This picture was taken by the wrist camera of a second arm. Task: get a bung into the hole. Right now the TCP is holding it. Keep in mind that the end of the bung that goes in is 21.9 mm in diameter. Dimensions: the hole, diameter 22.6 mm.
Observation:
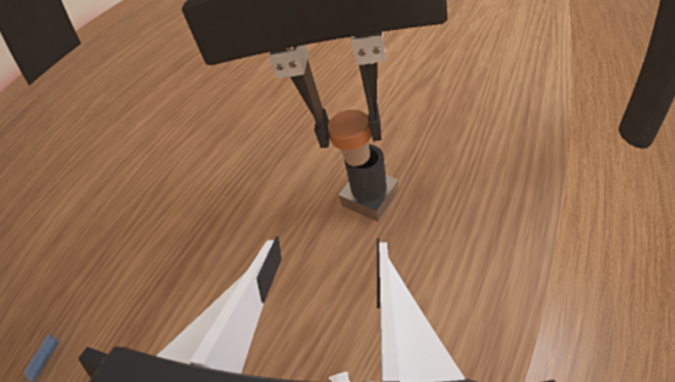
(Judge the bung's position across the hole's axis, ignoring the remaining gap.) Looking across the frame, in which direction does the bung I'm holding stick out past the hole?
To the left.
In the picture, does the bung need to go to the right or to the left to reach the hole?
It needs to go to the right.
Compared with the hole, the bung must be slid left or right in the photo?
Right
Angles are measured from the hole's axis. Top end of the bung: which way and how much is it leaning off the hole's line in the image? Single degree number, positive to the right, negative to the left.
-4°
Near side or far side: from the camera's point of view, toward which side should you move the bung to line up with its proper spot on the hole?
Far side
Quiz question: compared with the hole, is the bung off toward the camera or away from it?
Toward it
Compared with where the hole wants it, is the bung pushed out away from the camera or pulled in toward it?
Pulled in
